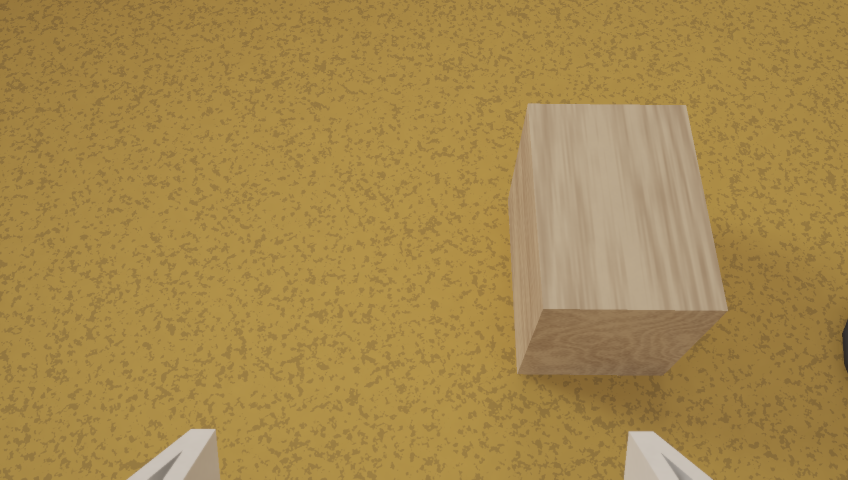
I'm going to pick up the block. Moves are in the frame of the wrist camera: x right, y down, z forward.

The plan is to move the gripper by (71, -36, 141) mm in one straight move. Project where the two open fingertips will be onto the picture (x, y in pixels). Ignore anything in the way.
(536, 233) and (713, 234)

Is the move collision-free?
No
